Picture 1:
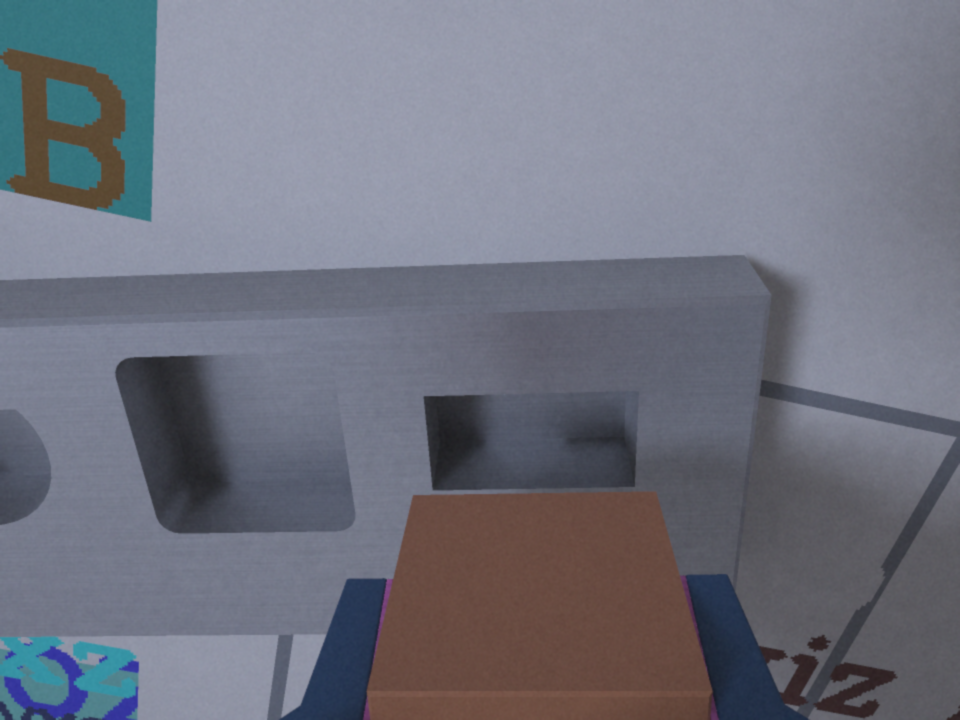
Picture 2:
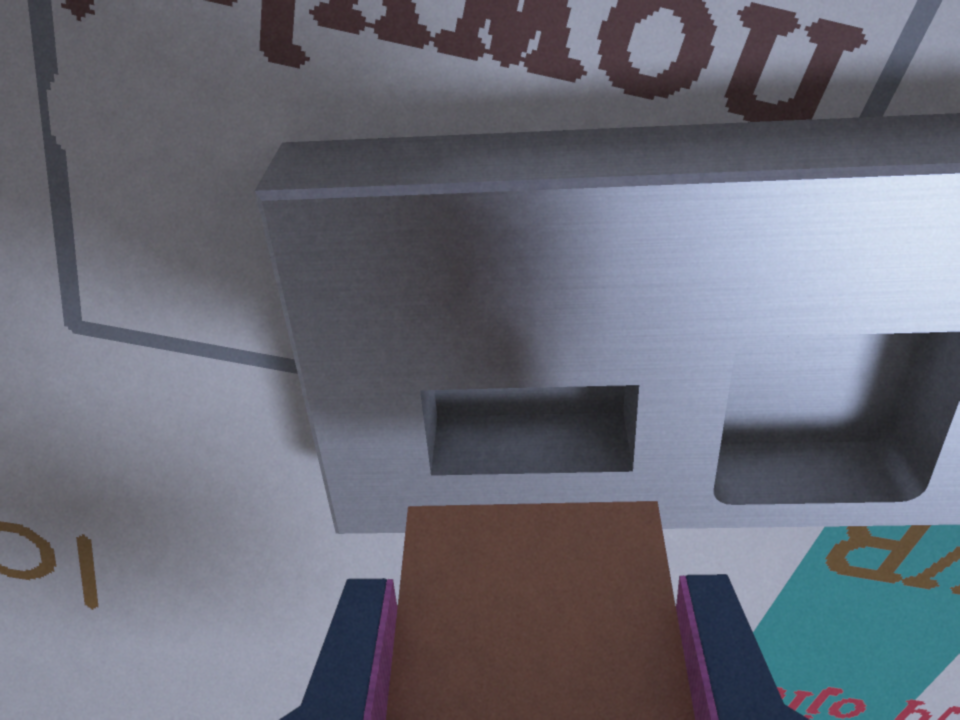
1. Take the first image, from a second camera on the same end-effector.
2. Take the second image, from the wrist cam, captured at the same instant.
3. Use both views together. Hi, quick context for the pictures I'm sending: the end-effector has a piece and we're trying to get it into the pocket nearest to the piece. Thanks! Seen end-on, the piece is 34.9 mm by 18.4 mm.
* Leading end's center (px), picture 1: (534, 545)
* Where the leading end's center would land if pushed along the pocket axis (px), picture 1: (532, 449)

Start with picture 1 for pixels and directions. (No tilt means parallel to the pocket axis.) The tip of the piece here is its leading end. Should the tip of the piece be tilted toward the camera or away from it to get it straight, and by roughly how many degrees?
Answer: Toward the camera, 6°

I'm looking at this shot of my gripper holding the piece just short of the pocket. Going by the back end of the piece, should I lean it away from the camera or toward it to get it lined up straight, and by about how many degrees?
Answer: Away from the camera, 6°
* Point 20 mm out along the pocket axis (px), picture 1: (533, 515)

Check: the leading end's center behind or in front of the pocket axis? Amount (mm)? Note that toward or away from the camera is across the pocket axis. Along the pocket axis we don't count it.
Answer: Behind, 1.4 mm

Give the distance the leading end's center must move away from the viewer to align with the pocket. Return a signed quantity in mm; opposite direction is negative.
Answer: -1.4
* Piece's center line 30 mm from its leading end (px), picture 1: (537, 697)
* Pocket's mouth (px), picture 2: (530, 432)
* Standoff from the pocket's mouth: 25.4 mm
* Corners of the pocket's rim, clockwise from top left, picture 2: (420, 390), (639, 384), (633, 471), (430, 475)
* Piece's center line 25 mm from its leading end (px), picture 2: (538, 706)
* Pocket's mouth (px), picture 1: (531, 442)
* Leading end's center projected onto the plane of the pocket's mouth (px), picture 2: (529, 426)
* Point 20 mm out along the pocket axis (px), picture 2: (532, 519)
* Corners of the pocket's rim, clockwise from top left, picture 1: (423, 396), (638, 390), (634, 486), (432, 490)
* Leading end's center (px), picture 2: (532, 540)
